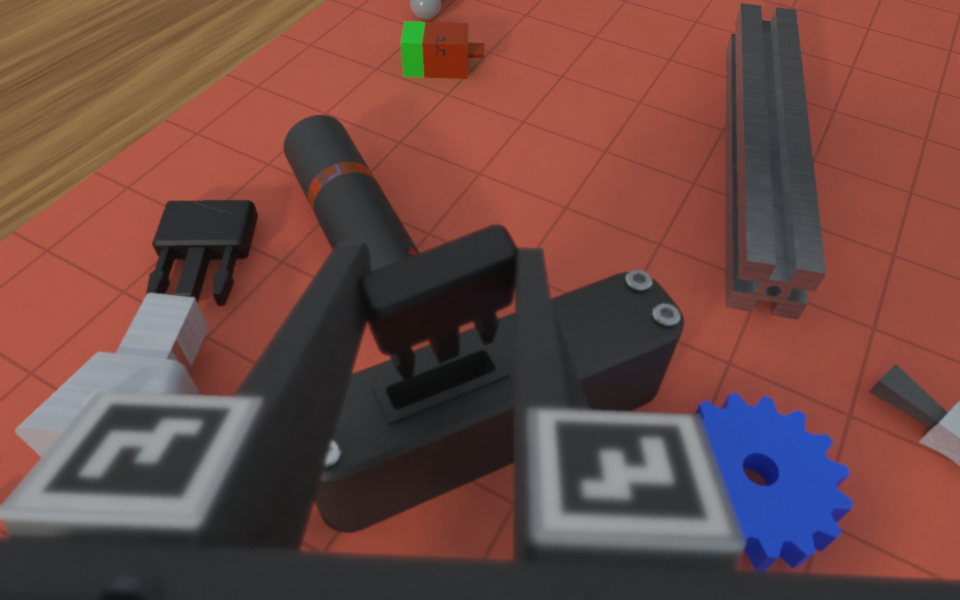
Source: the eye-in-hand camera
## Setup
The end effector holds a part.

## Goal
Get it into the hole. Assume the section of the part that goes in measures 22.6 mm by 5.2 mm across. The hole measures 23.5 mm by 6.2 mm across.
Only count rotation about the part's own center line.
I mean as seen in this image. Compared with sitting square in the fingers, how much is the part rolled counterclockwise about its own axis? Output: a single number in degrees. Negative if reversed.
28
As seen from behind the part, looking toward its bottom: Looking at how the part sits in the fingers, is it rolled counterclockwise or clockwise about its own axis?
Counterclockwise
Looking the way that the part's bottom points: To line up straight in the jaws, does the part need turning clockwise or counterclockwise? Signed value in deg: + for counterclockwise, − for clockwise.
-28
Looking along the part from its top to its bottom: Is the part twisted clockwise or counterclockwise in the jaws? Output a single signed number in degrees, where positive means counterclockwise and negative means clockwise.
28
